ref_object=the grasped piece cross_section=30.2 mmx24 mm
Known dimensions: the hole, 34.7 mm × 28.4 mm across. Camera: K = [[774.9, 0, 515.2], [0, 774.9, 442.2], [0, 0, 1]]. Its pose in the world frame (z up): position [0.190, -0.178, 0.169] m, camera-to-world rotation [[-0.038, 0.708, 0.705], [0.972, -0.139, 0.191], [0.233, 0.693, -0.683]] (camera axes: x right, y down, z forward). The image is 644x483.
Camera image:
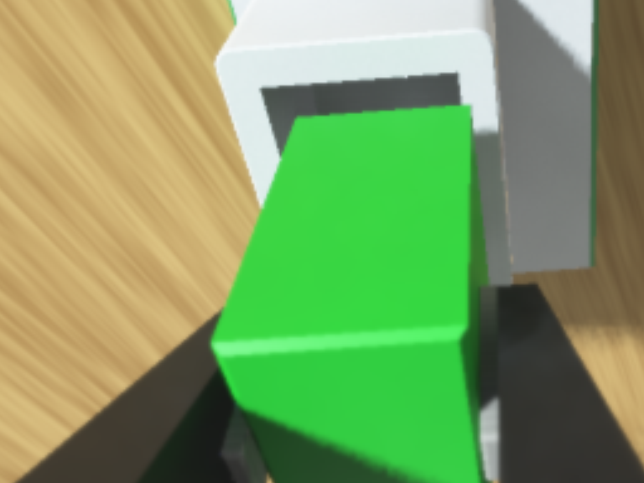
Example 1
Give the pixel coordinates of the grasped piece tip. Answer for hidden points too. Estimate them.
(402, 208)

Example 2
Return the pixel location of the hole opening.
(381, 192)

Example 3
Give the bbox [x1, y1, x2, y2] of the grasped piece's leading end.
[305, 108, 484, 291]

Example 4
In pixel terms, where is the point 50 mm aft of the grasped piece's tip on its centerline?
(370, 448)

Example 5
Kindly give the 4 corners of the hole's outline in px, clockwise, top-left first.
(259, 87), (458, 72), (481, 278), (319, 290)

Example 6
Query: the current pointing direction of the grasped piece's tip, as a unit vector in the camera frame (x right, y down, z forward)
[-0.03, -0.72, 0.69]

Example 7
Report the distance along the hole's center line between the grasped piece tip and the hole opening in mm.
6.8 mm

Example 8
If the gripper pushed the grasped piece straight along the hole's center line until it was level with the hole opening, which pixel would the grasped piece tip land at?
(405, 186)

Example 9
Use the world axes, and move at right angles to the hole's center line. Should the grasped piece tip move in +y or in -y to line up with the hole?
-y

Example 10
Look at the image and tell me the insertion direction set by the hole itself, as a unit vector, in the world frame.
[-0.02, 0.20, -0.98]

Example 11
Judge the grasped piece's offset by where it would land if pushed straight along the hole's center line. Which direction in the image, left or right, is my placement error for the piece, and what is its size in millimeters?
Right, 3.5 mm

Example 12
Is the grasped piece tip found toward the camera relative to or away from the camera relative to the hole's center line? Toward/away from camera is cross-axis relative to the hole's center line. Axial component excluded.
toward

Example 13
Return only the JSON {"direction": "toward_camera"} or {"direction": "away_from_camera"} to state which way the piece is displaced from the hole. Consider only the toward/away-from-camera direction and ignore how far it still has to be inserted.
{"direction": "toward_camera"}

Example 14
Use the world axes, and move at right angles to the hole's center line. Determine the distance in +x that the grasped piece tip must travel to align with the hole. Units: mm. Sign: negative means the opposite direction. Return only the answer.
1.1

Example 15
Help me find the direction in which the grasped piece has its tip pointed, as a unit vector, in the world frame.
[-0.02, 0.20, -0.98]

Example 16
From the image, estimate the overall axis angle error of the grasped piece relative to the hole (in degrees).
0 degrees
